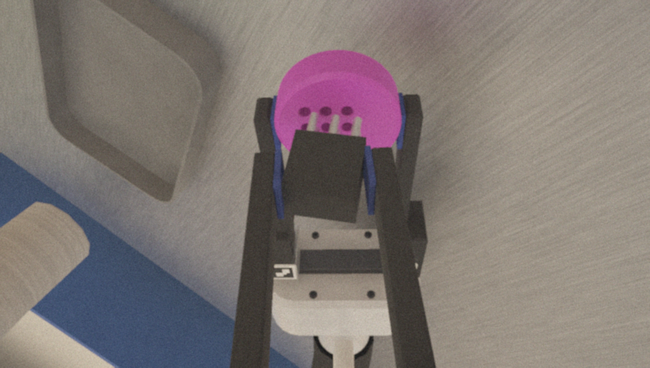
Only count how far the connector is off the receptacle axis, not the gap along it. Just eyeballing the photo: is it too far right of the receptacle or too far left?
It's too far right.
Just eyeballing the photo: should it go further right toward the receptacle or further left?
It should go further left.
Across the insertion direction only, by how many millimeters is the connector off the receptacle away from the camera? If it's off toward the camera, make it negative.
-3 mm
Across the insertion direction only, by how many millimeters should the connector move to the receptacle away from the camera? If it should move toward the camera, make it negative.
+3 mm
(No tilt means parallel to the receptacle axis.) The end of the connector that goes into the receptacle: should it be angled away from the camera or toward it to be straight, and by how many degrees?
Away from the camera, 11°
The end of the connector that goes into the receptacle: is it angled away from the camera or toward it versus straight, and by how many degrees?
Toward the camera, 11°
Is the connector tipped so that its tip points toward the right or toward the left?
Its tip points toward the right.
